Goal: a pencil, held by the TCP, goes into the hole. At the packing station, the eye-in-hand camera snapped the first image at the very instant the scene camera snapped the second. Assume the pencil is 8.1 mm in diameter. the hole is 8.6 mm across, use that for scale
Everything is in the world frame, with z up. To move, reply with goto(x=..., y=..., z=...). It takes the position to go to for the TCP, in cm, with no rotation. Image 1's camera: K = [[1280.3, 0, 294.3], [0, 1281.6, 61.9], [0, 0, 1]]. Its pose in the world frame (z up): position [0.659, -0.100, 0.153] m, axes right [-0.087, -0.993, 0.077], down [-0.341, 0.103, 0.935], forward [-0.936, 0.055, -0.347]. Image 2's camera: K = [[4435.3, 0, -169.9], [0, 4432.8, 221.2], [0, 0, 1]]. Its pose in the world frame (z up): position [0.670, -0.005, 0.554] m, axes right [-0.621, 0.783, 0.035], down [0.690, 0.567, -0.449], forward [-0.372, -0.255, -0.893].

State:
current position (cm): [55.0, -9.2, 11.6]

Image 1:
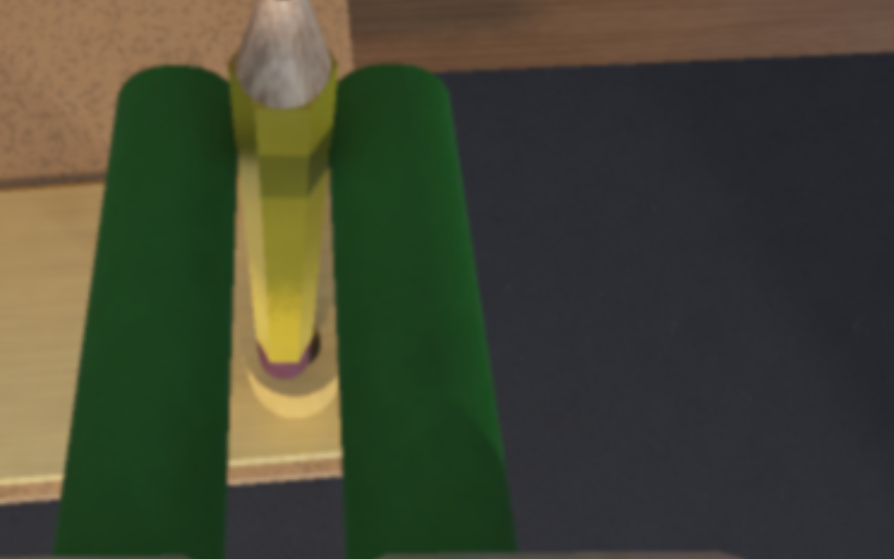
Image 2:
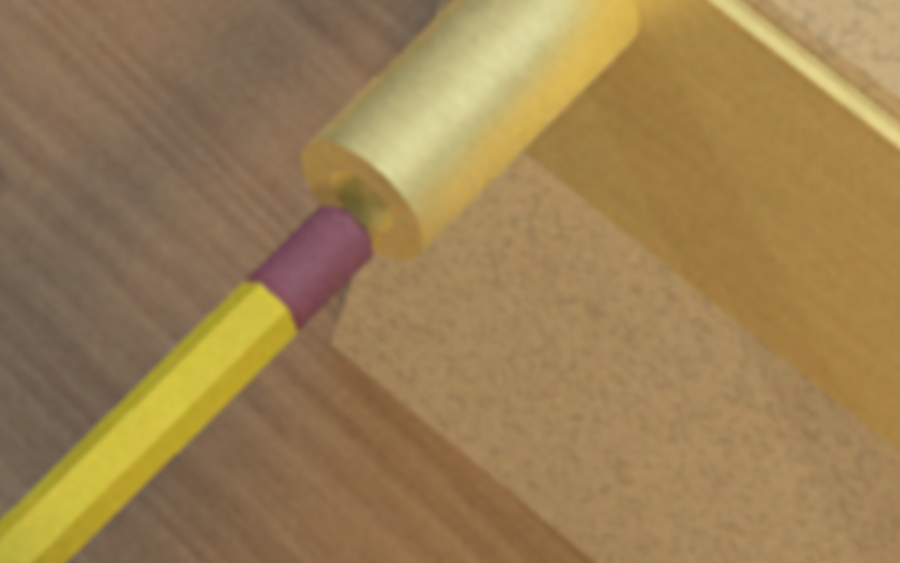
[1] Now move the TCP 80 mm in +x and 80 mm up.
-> goto(x=63.0, y=-9.2, z=19.6)
